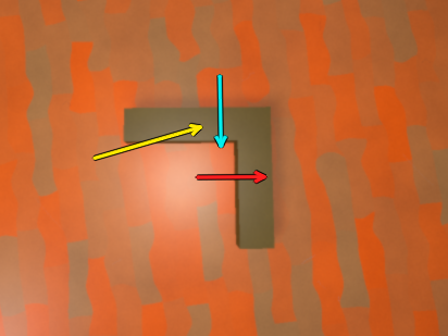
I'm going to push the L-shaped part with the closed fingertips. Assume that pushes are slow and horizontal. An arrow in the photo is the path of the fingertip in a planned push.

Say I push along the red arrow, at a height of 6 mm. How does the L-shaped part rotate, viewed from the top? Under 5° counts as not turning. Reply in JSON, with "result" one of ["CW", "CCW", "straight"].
{"result": "CCW"}
